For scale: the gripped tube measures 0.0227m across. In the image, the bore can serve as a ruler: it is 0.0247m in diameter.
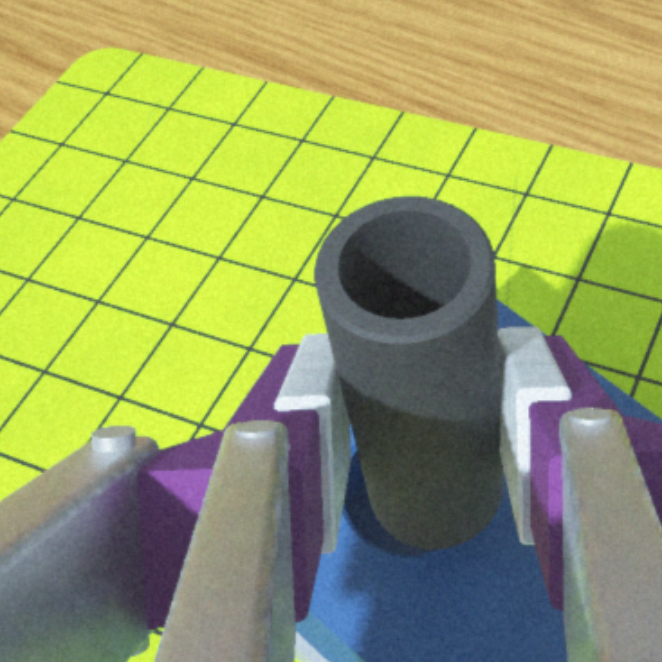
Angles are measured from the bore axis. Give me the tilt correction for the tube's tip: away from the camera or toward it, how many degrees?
Away from the camera, 2°

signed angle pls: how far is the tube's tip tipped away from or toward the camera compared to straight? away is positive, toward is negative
-2°

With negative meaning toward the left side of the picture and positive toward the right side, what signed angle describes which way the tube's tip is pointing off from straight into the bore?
+3°

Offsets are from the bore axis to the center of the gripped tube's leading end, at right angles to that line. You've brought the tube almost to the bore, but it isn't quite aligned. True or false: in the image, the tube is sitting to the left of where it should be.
False

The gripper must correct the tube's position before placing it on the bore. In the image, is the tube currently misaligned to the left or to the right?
To the right

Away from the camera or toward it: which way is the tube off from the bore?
toward

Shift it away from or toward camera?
Away
